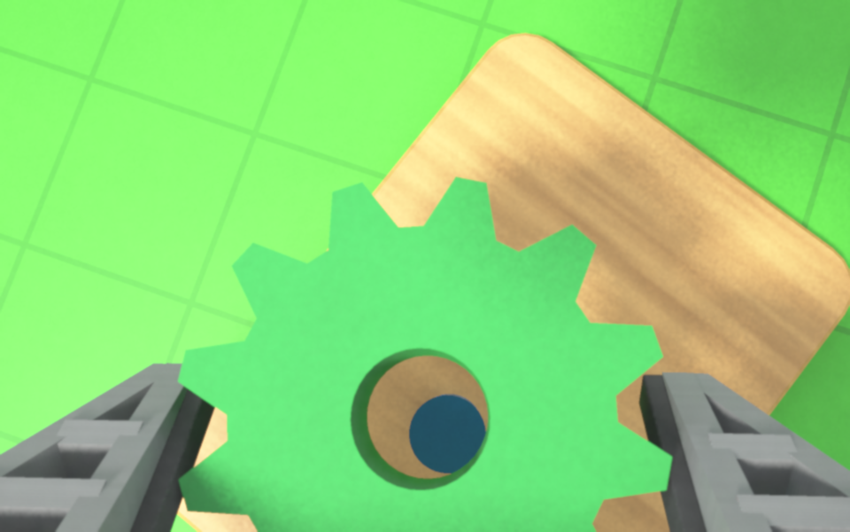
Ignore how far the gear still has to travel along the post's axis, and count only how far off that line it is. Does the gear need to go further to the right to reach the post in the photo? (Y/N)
Y
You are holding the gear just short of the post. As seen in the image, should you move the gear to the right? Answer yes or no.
Yes
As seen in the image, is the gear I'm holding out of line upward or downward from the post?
upward
